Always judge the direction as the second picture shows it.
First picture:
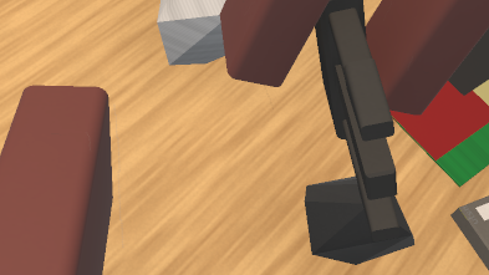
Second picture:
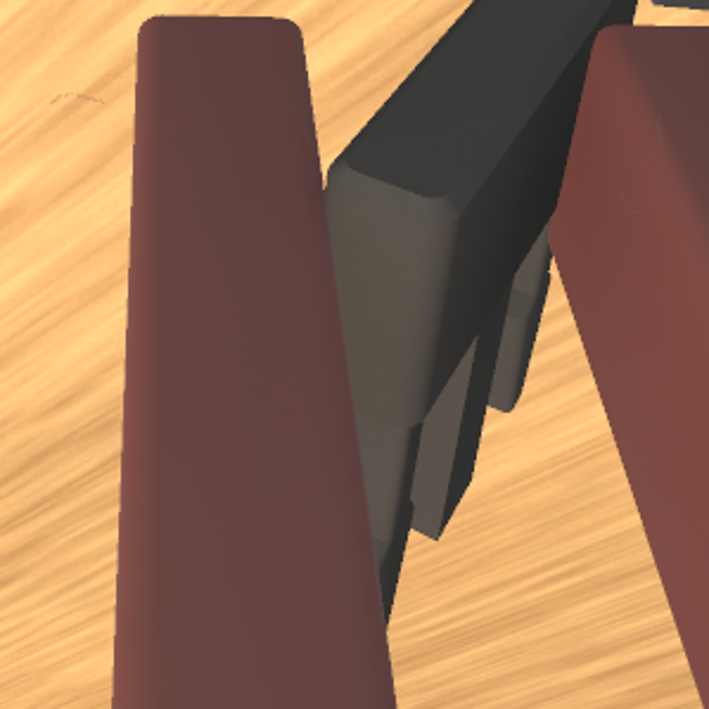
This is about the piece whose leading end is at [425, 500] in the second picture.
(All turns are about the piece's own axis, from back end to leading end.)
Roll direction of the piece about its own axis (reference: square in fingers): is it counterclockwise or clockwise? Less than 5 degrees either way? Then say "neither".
Clockwise
